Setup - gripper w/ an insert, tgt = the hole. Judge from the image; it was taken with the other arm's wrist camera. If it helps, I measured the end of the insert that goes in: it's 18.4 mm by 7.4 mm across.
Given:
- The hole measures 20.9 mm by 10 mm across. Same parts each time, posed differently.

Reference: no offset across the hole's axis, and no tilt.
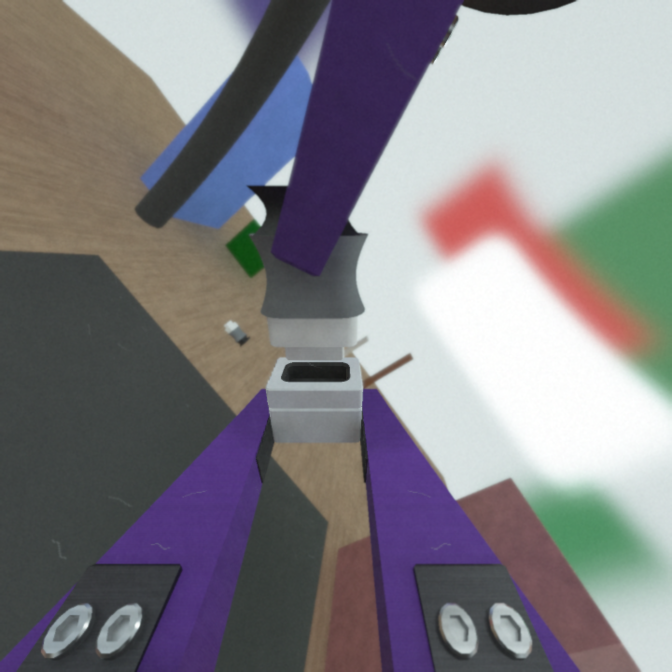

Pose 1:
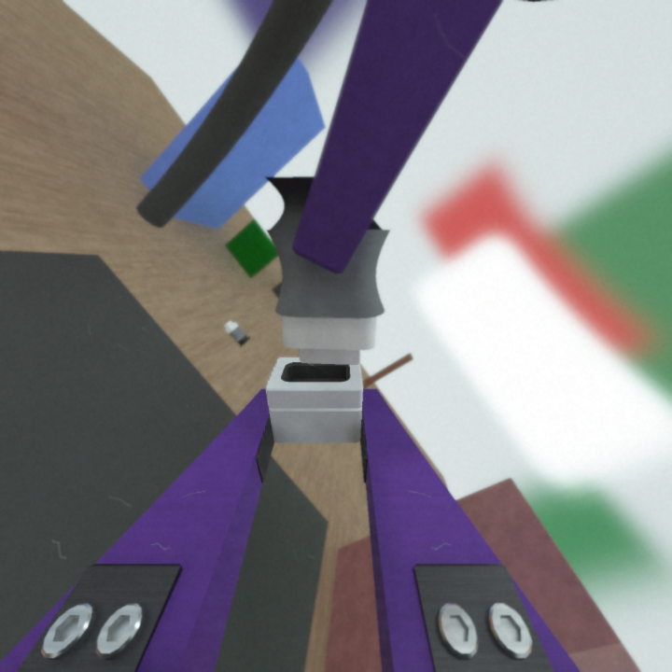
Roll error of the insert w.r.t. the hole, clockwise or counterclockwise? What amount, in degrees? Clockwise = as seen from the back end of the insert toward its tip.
4° clockwise

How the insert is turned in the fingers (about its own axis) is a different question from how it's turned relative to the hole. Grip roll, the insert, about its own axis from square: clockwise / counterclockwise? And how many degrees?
4° clockwise

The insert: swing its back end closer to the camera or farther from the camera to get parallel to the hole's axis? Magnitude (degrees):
3° closer

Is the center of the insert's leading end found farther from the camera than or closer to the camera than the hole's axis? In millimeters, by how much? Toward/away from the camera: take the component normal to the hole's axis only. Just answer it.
4.7 mm closer

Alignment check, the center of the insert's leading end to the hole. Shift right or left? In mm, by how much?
4.7 mm left

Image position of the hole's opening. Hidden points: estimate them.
(316, 371)

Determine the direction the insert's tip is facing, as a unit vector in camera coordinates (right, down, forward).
[0.00, 0.92, 0.39]

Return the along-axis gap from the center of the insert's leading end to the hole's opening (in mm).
7.7

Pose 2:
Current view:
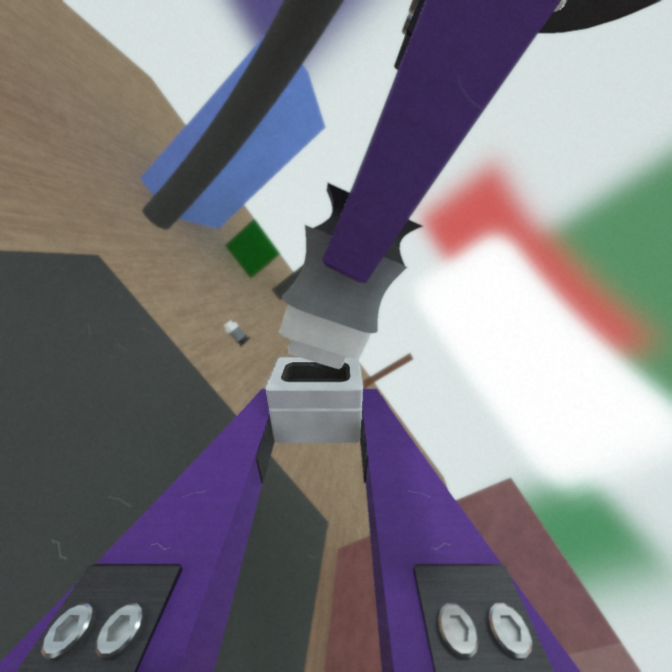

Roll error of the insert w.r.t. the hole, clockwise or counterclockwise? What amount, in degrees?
3° counterclockwise

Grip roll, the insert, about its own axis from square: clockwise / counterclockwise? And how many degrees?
3° counterclockwise

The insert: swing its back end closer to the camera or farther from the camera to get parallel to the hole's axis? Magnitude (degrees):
2° closer

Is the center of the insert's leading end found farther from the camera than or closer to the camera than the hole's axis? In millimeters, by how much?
0.2 mm farther

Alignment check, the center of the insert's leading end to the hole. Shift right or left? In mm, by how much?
0.4 mm right

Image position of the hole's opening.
(316, 371)

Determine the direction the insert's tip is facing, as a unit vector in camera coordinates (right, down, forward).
[-0.36, 0.87, 0.34]

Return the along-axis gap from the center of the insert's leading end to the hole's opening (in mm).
5.7

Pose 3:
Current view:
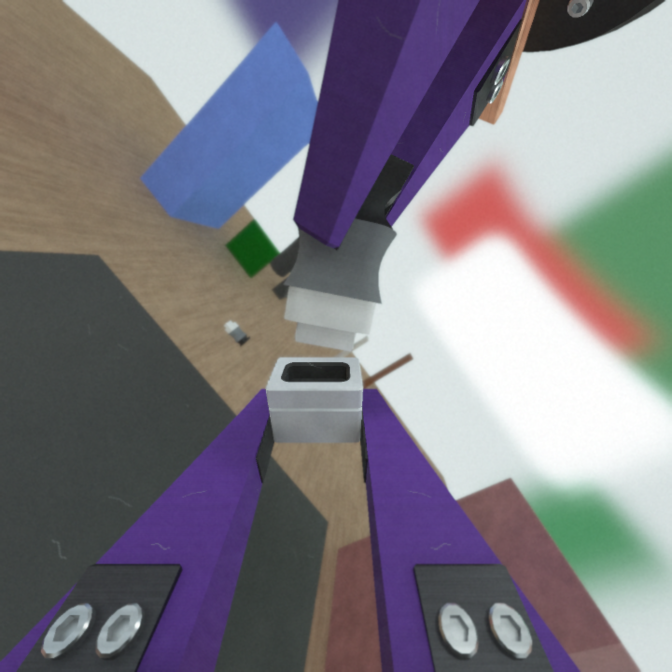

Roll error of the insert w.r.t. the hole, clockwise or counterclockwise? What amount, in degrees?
1° counterclockwise

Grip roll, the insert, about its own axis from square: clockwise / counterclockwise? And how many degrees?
25° counterclockwise

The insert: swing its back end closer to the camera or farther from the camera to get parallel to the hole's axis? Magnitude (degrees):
16° closer

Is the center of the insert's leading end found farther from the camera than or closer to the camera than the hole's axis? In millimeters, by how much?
0.4 mm closer

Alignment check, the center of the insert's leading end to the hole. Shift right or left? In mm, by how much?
2.7 mm left

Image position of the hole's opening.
(316, 371)

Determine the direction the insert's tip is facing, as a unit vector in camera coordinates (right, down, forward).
[-0.19, 0.97, 0.14]

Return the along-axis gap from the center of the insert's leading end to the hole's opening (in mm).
10.4

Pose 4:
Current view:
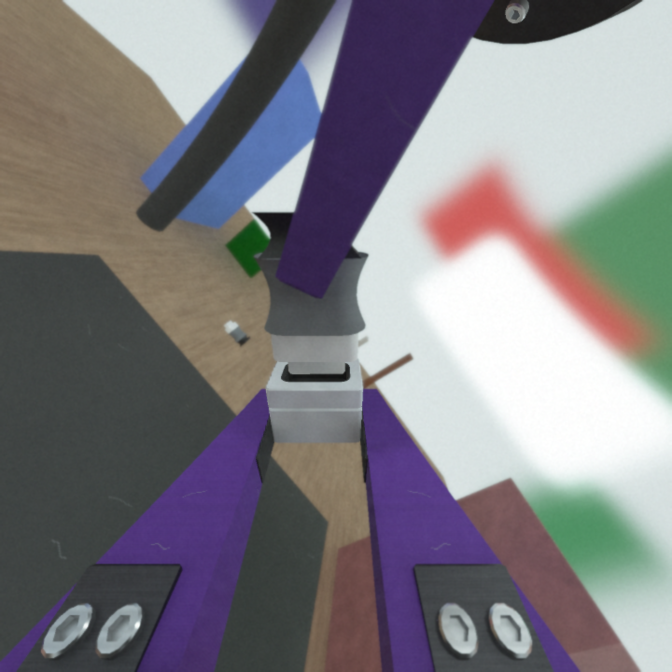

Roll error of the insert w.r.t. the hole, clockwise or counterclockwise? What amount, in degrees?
0°

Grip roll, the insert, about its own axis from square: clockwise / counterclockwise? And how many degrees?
0°

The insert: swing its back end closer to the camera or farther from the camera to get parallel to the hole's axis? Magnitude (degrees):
0°

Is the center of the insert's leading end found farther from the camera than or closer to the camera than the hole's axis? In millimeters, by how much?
0.1 mm farther

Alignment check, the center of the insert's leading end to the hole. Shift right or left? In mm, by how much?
0.4 mm left

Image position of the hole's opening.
(316, 371)

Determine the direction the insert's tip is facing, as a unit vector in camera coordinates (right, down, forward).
[0.00, 0.90, 0.44]

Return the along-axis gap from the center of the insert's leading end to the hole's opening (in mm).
1.3

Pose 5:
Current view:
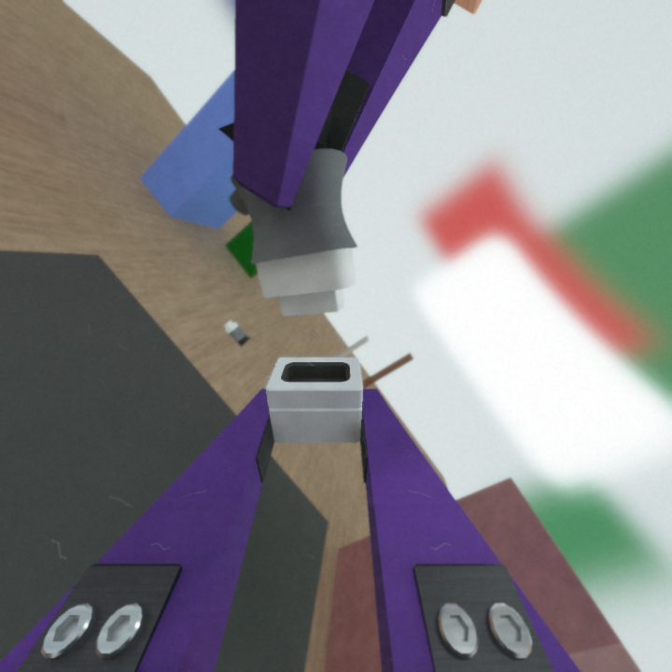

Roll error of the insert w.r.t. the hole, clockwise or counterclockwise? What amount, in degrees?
17° clockwise

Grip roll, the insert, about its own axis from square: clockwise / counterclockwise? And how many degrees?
0°

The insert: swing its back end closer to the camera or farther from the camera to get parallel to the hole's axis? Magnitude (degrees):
9° closer

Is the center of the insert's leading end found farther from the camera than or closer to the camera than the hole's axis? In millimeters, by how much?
0.3 mm closer

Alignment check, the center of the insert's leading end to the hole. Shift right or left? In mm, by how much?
0.1 mm left

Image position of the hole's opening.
(316, 371)

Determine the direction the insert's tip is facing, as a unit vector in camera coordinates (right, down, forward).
[0.15, 0.94, 0.30]

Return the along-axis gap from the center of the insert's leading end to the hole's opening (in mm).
21.8

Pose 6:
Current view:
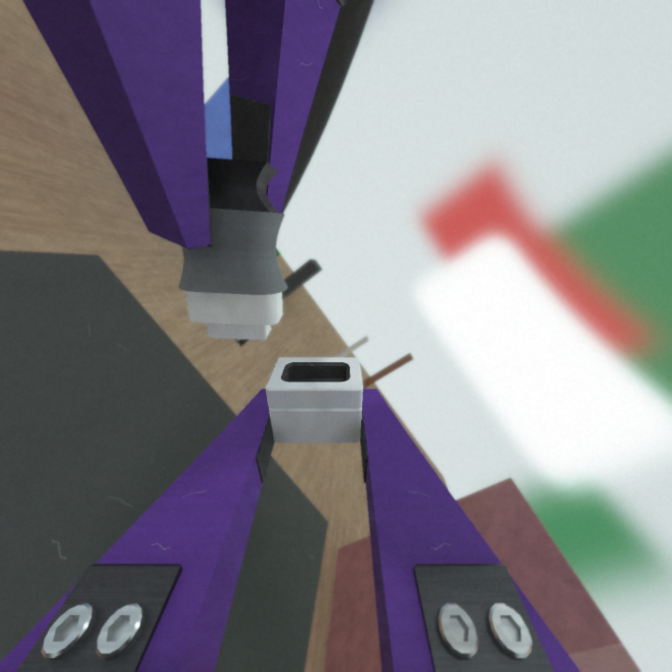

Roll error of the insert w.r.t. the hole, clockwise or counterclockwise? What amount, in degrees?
2° counterclockwise

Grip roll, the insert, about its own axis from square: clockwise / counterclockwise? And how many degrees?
24° counterclockwise

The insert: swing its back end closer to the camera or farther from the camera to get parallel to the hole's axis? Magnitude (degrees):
0°

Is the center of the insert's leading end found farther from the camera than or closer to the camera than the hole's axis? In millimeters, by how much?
9.9 mm farther

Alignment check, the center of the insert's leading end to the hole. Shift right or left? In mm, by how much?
22.9 mm right

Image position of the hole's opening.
(316, 371)

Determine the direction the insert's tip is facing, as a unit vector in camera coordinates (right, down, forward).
[-0.06, 0.91, 0.42]

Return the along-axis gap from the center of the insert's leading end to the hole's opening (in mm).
12.3

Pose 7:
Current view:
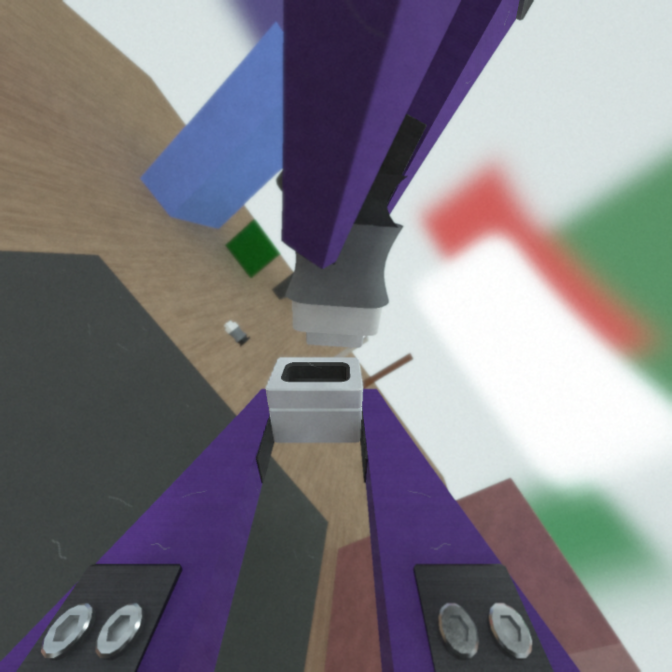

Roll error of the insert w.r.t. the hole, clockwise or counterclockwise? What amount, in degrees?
0°

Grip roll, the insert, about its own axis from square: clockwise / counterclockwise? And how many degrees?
26° counterclockwise

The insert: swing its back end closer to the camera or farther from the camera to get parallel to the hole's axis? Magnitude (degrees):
5° farther

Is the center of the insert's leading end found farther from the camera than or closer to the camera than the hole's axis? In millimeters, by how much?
2.9 mm farther

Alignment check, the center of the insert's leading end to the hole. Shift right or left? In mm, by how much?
6.3 mm left

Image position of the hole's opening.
(316, 371)

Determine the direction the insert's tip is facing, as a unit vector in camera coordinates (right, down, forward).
[-0.08, 0.86, 0.50]

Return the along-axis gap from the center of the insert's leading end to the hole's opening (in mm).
10.0
